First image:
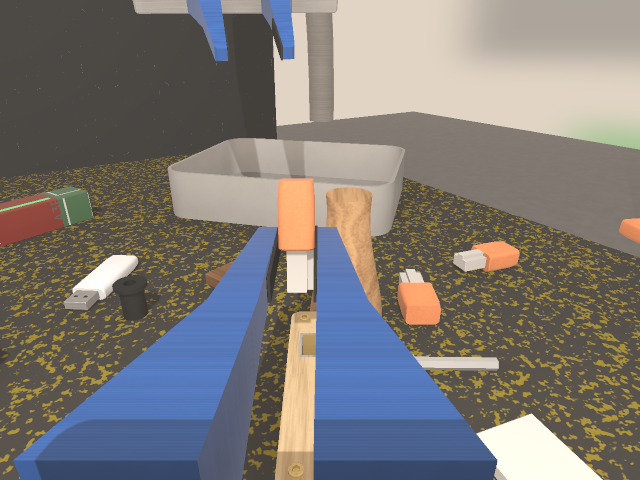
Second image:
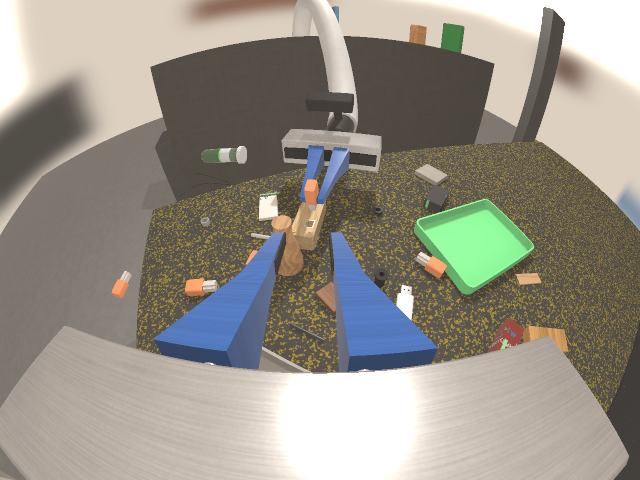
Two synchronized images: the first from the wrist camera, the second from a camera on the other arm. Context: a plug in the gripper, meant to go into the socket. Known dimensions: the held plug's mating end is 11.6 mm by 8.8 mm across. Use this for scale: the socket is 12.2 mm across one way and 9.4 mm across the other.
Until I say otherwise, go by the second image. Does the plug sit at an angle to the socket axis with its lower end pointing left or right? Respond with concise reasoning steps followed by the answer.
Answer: Lower end at [313, 206]
30 mm back along its center line: [311, 189]
If it were straight, that would be at [312, 185]
The difference has a component of 1.7 px left
At about 0.93 px/mm, that's 1.7 / 0.93 = 1.8 mm
Its upper end leans asin(1.8 / 30) = 3° that way, so its lower end points right
So: Right

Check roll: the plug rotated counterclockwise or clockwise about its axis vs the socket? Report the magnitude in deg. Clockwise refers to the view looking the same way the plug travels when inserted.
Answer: 0°

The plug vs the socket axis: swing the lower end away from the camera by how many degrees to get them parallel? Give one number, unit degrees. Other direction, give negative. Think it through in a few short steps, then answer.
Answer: If it were straight, the plug would be seen about 51° from end-on
It's seen about 38° from end-on
Its upper end leans 51 - 38 = 13° closer to the camera, so its lower end points farther from the camera
So: -13
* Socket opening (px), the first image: [311, 344]
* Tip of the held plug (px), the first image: [298, 288]
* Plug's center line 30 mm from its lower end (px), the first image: [297, 201]
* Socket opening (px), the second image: [310, 223]
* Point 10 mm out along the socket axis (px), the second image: [310, 217]
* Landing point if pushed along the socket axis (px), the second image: [314, 223]
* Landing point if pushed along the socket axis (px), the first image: [299, 348]
